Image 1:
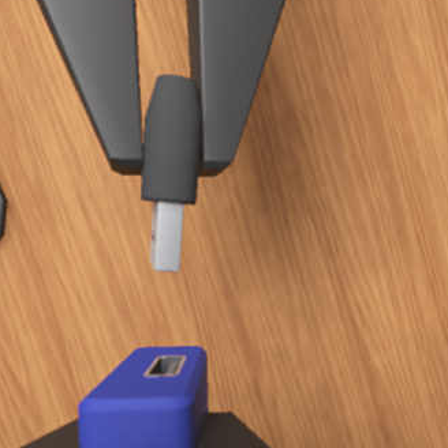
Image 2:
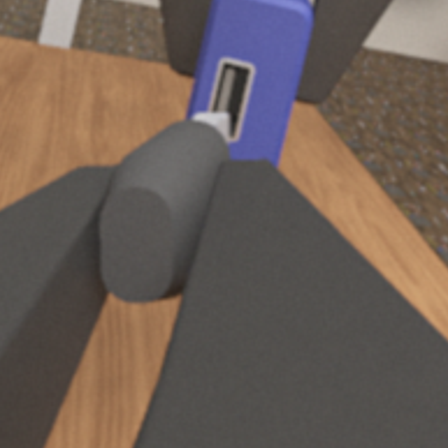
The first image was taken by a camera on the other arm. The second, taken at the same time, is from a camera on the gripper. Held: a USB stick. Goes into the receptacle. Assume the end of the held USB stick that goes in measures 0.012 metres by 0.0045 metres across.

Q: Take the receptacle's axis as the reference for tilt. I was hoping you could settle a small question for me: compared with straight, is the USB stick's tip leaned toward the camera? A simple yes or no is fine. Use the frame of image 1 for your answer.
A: No
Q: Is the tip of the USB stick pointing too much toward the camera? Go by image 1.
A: No
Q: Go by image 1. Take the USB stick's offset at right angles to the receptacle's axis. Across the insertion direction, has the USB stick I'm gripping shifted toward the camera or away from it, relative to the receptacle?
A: It has shifted away from the camera.
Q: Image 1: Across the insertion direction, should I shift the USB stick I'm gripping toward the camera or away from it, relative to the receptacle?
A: I should shift it toward the camera.
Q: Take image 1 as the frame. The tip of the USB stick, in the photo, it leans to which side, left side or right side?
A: left
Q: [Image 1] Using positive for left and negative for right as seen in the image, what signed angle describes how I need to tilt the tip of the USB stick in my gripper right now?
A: -5°
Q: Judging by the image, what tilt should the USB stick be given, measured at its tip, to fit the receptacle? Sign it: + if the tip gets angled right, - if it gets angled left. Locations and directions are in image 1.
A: 5°
